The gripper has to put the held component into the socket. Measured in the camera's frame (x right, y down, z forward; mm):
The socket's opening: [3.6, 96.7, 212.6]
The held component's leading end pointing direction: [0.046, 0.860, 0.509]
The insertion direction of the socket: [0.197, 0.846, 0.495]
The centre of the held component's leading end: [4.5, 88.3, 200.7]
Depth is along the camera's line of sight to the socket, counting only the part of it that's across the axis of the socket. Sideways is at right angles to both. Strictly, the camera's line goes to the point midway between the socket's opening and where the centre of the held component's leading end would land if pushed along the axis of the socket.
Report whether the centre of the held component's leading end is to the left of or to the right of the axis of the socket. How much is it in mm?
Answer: Right, 2.0 mm
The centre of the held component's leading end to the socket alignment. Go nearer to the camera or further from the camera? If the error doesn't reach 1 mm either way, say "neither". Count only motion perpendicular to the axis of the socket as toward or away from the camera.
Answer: Further
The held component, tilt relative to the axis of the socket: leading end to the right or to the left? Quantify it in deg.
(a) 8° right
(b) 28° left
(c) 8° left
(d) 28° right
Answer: c
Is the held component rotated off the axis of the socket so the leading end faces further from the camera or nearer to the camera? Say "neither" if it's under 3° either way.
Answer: neither
